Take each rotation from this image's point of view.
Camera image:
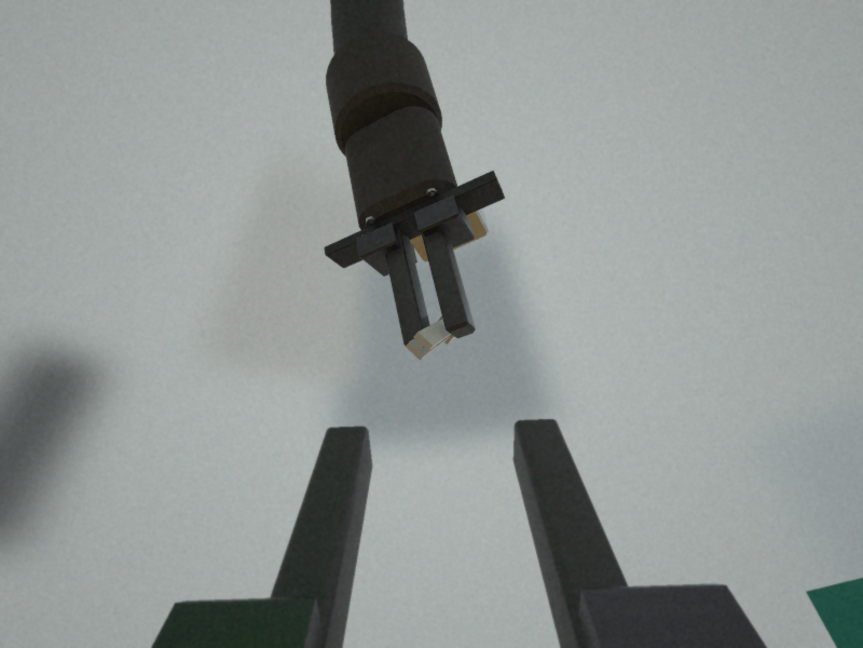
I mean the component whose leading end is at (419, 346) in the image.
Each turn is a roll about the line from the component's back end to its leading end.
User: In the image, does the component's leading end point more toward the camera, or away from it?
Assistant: Toward

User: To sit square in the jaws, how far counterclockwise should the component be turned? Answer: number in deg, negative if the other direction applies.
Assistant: -28
